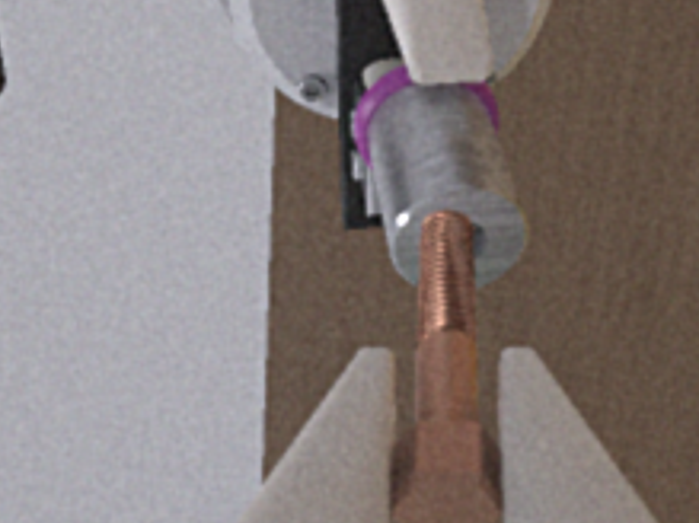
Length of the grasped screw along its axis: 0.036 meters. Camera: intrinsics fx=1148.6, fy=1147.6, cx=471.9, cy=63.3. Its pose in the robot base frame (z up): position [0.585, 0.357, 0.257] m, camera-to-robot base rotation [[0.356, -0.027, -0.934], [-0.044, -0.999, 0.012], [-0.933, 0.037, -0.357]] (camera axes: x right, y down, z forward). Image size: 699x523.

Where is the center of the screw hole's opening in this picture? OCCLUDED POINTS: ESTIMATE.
[460, 242]
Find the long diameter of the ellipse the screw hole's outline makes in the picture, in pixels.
55
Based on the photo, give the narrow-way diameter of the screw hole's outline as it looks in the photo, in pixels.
41
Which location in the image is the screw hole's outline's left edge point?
[433, 250]
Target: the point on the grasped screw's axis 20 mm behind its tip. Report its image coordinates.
[446, 366]
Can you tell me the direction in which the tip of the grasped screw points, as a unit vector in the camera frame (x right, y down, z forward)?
[-0.02, -0.54, 0.84]
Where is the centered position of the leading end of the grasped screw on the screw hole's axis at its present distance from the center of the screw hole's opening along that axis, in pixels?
[468, 271]
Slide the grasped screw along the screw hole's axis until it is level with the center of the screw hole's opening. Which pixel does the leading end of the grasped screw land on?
[439, 200]
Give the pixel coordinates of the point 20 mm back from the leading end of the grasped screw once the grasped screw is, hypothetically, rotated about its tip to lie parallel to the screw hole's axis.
[484, 363]
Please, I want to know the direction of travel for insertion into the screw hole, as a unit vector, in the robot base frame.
[-0.83, 0.55, -0.13]
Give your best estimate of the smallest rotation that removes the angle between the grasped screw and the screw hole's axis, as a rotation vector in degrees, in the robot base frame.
[5, 9, 2]
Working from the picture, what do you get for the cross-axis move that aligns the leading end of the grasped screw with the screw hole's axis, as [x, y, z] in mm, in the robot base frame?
[-3.1, -5.5, -3.4]
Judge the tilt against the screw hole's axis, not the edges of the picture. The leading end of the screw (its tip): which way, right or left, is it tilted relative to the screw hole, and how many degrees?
Right, 10°
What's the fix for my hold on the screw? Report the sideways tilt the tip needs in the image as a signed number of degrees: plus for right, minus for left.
-10°
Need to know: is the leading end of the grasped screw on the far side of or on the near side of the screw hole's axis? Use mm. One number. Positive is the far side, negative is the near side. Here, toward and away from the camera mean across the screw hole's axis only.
-7.2
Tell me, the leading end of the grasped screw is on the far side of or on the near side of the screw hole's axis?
near side
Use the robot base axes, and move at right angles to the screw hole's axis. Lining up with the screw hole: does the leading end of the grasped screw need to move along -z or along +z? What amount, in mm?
3.4 mm -z
